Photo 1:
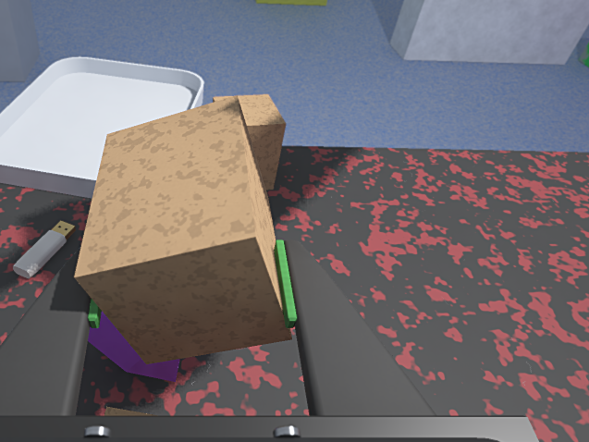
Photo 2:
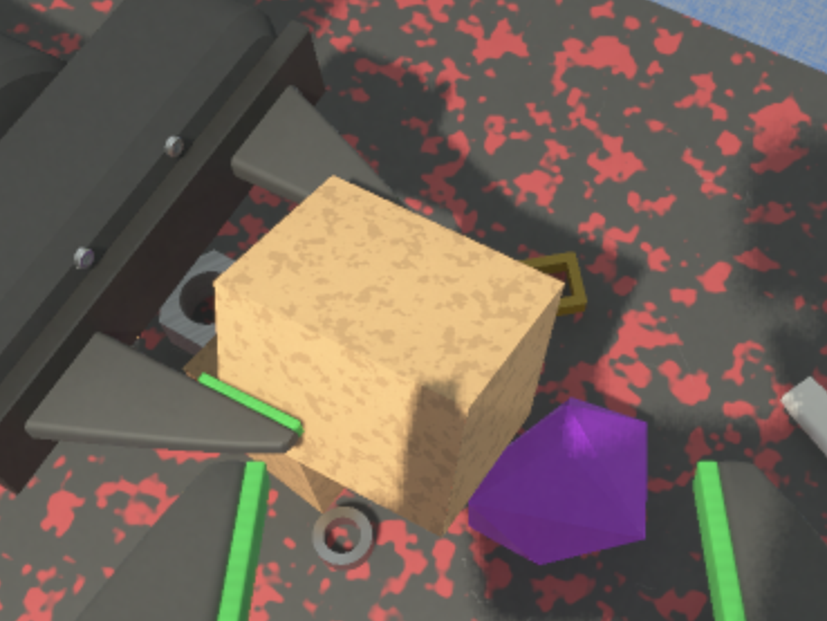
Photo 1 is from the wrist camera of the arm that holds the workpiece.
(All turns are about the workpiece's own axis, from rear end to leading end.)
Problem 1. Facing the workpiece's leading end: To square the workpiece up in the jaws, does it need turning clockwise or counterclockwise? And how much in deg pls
Counterclockwise, 18.8°
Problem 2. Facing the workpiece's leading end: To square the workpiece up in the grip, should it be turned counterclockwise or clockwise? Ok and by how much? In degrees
Counterclockwise, 18.8°
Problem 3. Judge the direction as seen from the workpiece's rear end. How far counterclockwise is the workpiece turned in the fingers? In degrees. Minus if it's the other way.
+18.8
